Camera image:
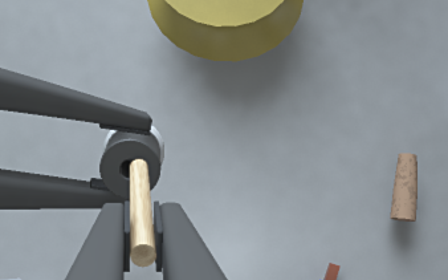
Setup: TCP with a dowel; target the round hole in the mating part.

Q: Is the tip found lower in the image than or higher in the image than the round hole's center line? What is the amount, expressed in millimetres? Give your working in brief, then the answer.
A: Tip at (138, 167), round hole at (129, 169)
Gap along the axis ≈ 3.4 mm
Pushed straight in, it lands at (139, 165)
Its miss has a component of 4.2 px toward the top of the picture
Scale that way ≈ 2.89 px/mm
Offset = 4.2 / 2.89 = 1.5 mm
Answer: Higher, 1.5 mm
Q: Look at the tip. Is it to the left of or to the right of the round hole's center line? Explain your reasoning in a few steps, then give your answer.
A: Tip at (138, 167), round hole at (129, 169)
Gap along the axis ≈ 3.4 mm
Pushed straight in, it lands at (139, 165)
Its miss has a component of 9.2 px to the right
Scale that way ≈ 2.97 px/mm
Offset = 9.2 / 2.97 = 3.1 mm
Answer: Right
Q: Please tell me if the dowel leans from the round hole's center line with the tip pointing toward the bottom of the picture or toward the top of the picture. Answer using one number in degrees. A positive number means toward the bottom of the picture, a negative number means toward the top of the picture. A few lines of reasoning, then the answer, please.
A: Tip at (138, 167)
50 mm back along its center line: (142, 233)
If it were straight, that would be at (131, 217)
The difference has a component of 15.8 px toward the bottom of the picture
At about 3.83 px/mm, that's 15.8 / 3.83 = 4.1 mm
Its rear end leans asin(4.1 / 50) = 5° that way, so its tip points toward the top of the picture
Answer: -5
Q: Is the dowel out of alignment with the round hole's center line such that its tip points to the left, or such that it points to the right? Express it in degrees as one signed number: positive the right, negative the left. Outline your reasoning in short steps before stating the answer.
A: Tip at (138, 167)
50 mm back along its center line: (142, 233)
If it were straight, that would be at (131, 217)
The difference has a component of 10.9 px to the right
At about 4.07 px/mm, that's 10.9 / 4.07 = 2.7 mm
Its rear end leans asin(2.7 / 50) = 3° that way, so its tip points to the left
Answer: -3
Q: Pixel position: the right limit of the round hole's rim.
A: (139, 169)
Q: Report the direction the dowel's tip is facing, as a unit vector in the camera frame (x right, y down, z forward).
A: [0.04, -0.38, 0.93]
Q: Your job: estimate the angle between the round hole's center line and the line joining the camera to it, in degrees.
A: 15 deg
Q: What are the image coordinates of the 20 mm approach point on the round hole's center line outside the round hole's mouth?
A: (126, 185)
